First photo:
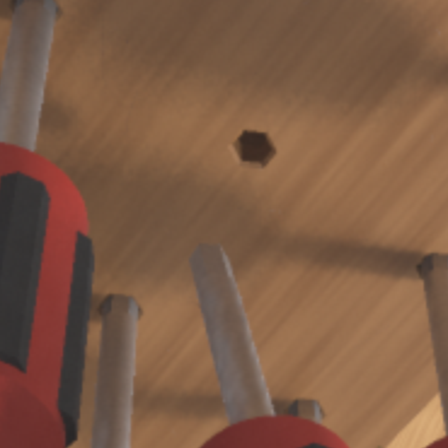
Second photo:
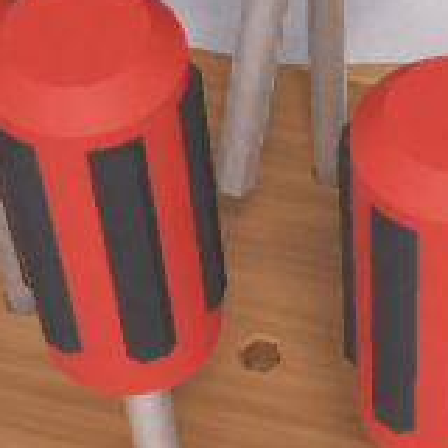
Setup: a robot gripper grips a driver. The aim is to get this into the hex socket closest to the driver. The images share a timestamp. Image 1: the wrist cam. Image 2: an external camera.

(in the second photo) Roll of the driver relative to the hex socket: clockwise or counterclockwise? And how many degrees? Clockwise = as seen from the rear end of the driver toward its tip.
counterclockwise, 2°
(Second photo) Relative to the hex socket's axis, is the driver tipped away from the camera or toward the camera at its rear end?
toward
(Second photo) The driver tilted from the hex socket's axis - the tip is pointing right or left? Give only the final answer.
left
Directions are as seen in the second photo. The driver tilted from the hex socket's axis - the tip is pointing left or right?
left
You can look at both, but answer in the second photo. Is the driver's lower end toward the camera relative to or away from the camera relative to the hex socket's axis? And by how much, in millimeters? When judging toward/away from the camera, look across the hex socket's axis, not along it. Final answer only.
away, 6.0 mm
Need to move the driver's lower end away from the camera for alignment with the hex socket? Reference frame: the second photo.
no
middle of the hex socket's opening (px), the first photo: [252, 148]
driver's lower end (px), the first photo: [208, 258]
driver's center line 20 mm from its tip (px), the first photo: [226, 326]
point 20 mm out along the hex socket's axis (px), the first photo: [254, 221]
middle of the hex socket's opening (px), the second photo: [260, 352]
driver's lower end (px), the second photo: [234, 183]
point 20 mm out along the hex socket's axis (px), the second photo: [251, 266]
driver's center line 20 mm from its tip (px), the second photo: [251, 85]
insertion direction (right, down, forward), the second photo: [0.01, 0.52, 0.85]
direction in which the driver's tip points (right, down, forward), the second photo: [-0.17, 0.46, 0.87]
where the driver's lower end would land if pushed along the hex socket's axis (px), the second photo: [249, 319]
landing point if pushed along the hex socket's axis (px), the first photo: [210, 146]
